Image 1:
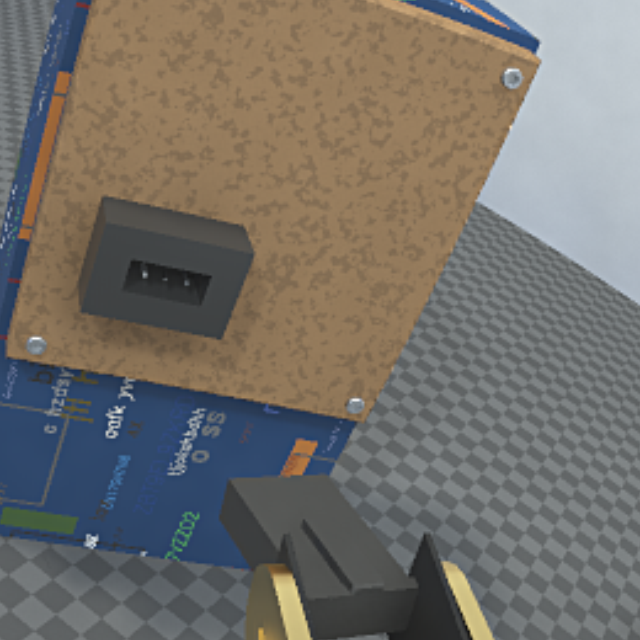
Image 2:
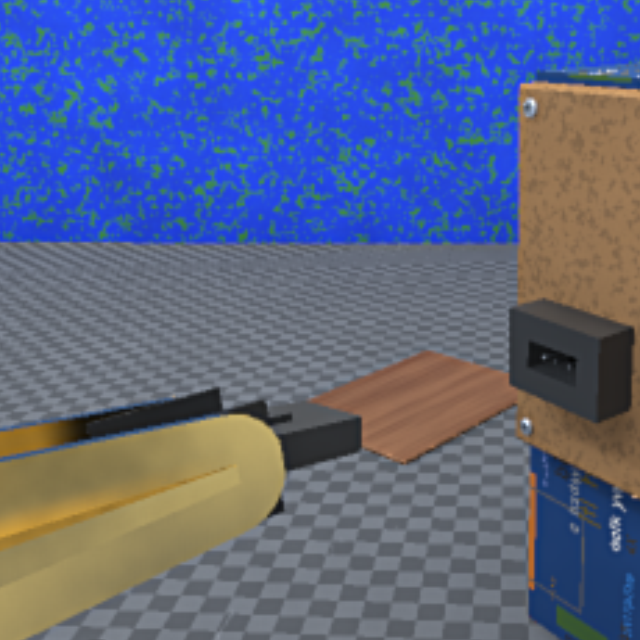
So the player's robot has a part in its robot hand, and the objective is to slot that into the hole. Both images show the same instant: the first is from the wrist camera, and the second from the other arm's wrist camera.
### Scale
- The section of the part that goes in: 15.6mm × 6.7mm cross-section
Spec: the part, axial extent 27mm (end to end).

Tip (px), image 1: [272, 494]
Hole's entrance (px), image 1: [166, 283]
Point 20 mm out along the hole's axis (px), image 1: [179, 341]
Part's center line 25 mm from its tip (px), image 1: [353, 607]
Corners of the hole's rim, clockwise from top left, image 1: [131, 259], [211, 276], [200, 306], [121, 290]
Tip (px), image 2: [333, 425]
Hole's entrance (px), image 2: [551, 363]
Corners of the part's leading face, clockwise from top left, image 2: [306, 400], [363, 416], [362, 451], [304, 434]
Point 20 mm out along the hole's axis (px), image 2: [487, 384]
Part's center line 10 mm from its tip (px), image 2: [293, 434]
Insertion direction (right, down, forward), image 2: [0.79, -0.18, 0.59]
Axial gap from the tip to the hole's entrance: 64.2 mm
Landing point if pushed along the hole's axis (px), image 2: [573, 347]
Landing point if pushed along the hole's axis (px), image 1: [209, 265]
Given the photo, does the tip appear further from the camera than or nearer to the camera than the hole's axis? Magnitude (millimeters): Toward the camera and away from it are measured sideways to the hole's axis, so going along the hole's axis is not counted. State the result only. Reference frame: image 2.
Nearer, 8.8 mm
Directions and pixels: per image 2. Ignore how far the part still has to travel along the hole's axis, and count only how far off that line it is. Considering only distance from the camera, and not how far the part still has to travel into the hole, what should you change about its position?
Move it farther from the camera
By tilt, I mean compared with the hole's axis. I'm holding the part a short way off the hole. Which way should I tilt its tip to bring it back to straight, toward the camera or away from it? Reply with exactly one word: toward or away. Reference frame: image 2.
toward
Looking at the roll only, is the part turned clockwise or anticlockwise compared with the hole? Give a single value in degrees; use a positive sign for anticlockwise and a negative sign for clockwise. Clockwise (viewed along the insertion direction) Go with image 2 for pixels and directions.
+5
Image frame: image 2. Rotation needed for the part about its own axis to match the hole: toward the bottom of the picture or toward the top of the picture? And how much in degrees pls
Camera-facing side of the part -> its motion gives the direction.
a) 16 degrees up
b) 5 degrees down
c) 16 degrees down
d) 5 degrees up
b
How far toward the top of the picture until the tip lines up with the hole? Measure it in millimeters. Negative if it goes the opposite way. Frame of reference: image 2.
-1.8
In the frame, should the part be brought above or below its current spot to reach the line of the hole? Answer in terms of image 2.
Below
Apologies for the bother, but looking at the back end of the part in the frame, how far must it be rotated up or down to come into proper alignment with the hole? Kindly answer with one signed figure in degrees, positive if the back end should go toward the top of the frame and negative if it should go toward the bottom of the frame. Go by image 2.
-4°
